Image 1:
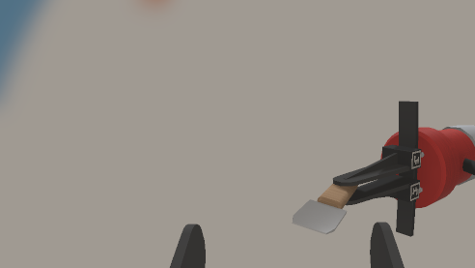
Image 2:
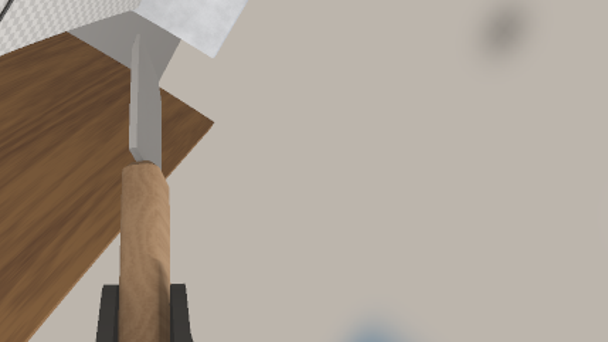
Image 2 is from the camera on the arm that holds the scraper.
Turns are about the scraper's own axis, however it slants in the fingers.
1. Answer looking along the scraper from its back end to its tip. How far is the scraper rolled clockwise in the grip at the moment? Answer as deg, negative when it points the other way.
-13.7
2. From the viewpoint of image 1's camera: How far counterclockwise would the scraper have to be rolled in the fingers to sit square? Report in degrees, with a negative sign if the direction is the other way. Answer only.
13.7
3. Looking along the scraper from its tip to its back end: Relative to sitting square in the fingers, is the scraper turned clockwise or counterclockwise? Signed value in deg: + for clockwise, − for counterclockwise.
13.7
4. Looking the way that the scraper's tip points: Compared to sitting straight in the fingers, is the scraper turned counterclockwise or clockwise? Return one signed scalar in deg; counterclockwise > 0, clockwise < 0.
13.7
